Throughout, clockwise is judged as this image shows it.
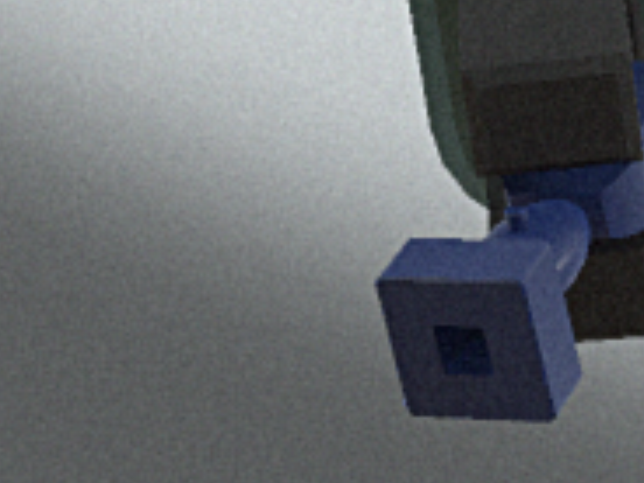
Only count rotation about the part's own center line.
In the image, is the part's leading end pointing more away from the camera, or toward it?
toward
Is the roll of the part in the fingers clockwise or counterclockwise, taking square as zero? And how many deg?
4.5 deg counterclockwise
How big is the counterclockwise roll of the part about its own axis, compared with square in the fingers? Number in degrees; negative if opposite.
4.5
